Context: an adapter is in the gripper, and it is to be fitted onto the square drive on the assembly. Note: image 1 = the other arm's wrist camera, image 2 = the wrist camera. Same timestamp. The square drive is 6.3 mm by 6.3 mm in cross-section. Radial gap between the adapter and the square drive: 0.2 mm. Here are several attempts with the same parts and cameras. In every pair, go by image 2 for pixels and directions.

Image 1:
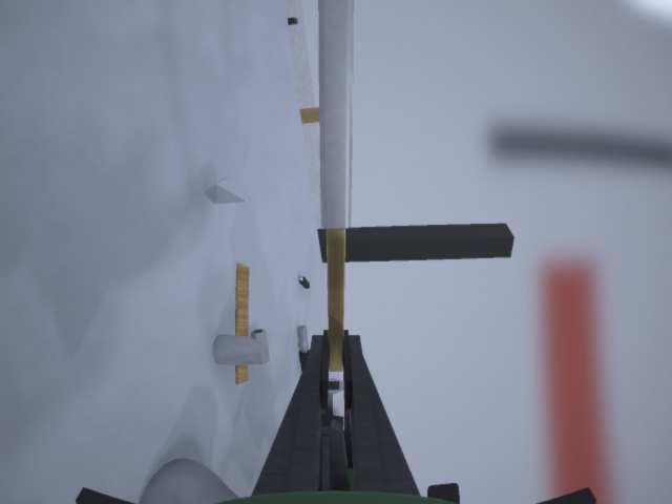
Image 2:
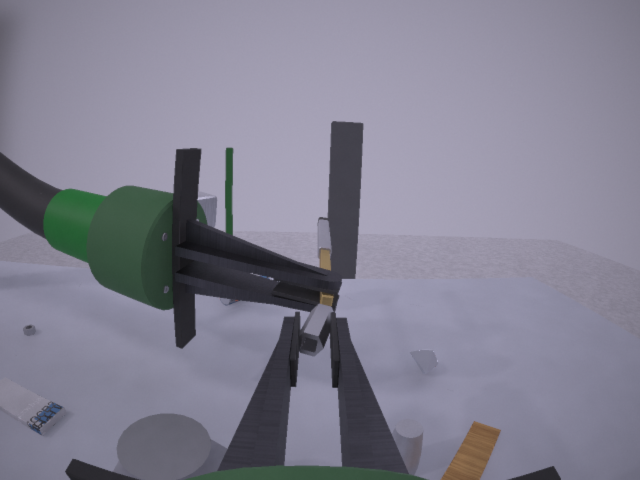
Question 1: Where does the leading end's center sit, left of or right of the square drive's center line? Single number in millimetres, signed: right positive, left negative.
-1.9
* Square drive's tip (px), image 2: (326, 301)
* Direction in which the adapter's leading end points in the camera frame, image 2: [0.23, -0.27, 0.94]
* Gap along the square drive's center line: 11.4 mm

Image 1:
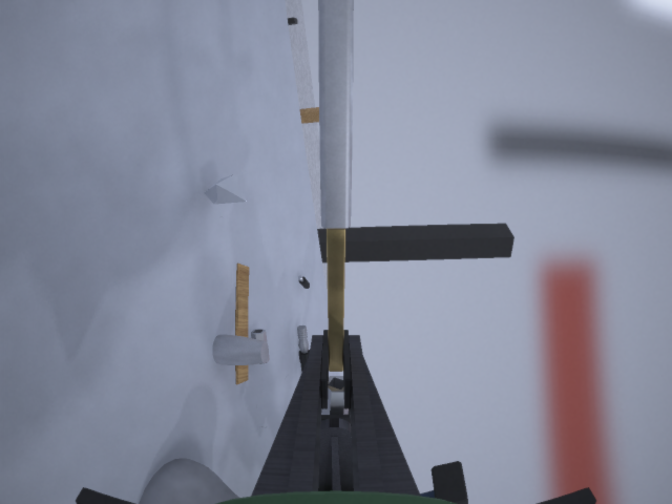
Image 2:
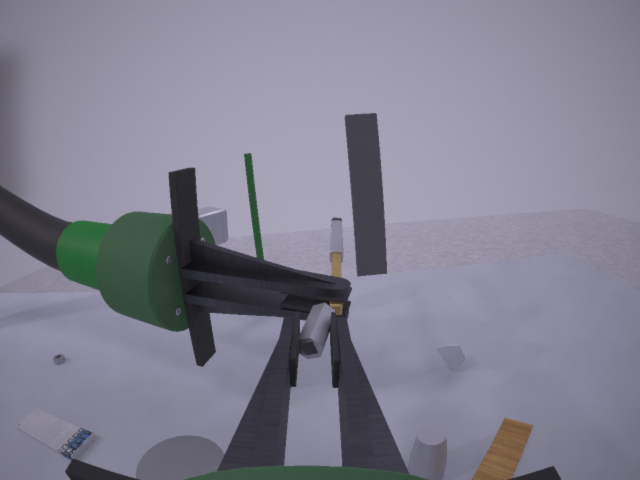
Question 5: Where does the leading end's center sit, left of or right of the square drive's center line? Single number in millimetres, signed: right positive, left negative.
-6.1
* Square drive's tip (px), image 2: (335, 310)
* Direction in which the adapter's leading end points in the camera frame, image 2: [0.24, -0.37, 0.90]
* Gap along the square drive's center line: 4.1 mm
